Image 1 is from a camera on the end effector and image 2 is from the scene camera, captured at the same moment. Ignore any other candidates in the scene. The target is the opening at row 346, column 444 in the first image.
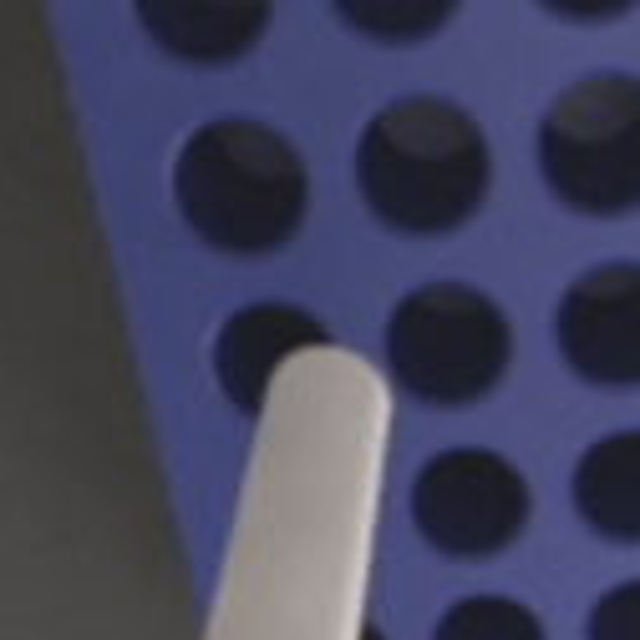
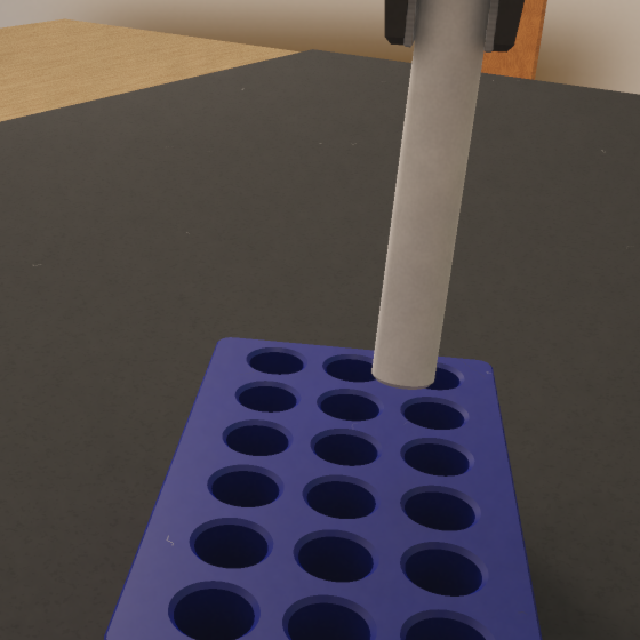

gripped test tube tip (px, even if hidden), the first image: [329, 397]
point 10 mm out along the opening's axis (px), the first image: [441, 370]
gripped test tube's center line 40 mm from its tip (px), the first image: [292, 584]
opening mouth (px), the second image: [341, 496]
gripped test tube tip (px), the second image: [402, 379]
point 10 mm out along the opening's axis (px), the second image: [344, 463]
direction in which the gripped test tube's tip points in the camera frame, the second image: [-0.07, 0.95, 0.31]
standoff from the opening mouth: 40.2 mm
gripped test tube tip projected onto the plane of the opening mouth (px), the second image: [385, 521]
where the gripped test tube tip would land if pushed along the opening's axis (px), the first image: [355, 294]
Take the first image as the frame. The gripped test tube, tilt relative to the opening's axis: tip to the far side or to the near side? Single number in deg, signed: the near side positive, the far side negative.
7.6
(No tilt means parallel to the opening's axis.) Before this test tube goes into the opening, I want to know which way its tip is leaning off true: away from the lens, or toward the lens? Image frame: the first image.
Toward the lens
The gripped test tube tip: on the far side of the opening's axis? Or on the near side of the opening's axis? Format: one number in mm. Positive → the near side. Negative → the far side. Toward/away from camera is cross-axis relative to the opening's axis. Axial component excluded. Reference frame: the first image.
5.0
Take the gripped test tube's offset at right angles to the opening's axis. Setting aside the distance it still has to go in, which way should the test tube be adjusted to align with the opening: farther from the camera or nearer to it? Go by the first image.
Farther
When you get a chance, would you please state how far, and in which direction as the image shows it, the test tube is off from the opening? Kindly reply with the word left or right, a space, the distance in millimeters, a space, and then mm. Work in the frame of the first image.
left 13.7 mm
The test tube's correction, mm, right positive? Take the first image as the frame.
13.7 mm
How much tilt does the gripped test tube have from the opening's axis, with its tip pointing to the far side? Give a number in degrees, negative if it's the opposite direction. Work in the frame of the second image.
-7.5
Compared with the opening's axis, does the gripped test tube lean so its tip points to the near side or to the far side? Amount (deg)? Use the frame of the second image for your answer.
near side, 7.5 degrees
